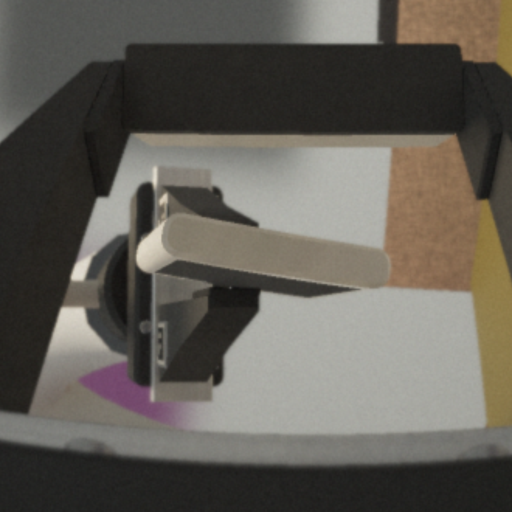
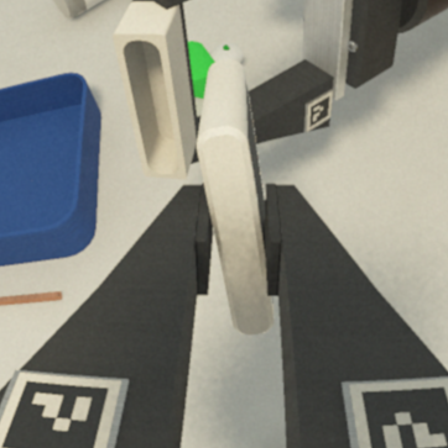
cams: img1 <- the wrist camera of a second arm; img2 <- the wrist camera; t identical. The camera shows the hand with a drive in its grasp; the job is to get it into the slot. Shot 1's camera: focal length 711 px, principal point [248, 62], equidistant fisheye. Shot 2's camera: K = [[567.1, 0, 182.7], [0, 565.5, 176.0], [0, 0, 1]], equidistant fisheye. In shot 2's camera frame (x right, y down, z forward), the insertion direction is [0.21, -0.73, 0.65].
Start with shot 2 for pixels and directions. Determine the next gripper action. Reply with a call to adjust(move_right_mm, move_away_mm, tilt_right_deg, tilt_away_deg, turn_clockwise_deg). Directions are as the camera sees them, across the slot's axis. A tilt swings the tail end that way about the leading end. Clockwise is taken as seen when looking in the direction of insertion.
adjust(-28.6, 10.8, -2, 21, 8)
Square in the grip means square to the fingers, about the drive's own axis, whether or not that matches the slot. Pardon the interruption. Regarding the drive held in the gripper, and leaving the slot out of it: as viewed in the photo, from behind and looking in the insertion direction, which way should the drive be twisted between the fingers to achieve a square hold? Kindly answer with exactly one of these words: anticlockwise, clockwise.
clockwise
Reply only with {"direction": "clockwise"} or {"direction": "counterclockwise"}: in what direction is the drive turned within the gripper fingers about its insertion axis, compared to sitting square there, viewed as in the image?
{"direction": "counterclockwise"}
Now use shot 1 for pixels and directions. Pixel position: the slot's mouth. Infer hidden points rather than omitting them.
[293, 109]
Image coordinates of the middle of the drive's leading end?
[283, 252]
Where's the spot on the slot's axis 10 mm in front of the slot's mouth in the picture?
[293, 117]
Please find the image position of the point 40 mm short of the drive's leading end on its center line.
[238, 268]
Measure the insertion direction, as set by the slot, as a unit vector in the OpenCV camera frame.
[-0.06, -0.24, -0.97]
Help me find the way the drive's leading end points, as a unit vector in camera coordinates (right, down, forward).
[0.27, -0.36, -0.89]
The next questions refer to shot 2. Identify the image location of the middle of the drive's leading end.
[240, 150]
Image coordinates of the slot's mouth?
[153, 113]
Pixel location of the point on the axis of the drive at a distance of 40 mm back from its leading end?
[239, 225]
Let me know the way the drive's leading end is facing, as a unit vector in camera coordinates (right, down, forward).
[0.09, -0.47, 0.88]
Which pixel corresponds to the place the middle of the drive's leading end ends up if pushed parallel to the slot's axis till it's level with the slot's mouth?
[247, 114]
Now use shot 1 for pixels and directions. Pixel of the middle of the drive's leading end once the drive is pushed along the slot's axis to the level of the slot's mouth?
[282, 255]
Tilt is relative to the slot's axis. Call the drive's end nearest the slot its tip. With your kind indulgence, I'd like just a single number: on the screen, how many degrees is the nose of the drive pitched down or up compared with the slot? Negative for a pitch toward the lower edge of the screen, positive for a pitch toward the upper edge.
+7.9°
